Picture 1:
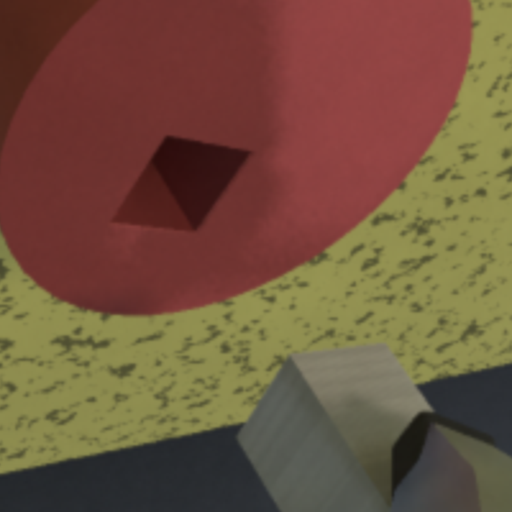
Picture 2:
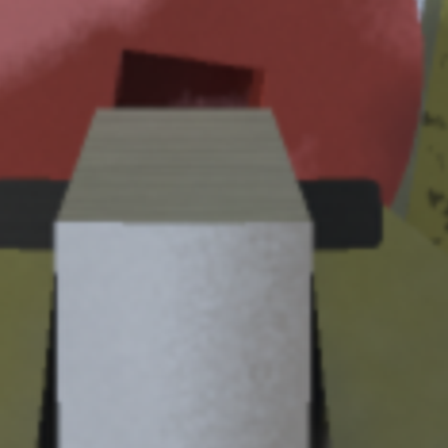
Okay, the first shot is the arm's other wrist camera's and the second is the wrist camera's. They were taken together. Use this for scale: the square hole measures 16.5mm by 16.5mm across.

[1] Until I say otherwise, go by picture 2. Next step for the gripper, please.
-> Twist the grasped square peg 9° clockwise, as seen from its rear end. Then guide it straight in.
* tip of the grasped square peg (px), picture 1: (310, 390)
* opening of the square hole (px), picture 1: (182, 188)
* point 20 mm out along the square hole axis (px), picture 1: (244, 286)
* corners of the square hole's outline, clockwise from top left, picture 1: (167, 137), (252, 153), (196, 233), (110, 224)
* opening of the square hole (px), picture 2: (183, 130)
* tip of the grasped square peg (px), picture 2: (183, 194)
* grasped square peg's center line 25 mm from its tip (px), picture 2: (183, 254)
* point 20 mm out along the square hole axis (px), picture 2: (183, 160)
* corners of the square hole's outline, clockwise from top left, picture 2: (123, 49), (265, 71), (243, 210), (102, 189)
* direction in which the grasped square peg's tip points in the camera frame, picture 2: [0.00, -0.04, 1.00]
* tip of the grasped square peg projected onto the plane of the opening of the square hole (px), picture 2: (183, 130)
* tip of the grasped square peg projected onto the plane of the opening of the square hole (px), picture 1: (182, 188)

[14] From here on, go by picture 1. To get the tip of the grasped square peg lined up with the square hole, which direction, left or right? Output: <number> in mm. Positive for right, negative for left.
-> 0

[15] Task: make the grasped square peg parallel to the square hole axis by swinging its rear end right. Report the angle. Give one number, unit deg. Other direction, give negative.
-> 0
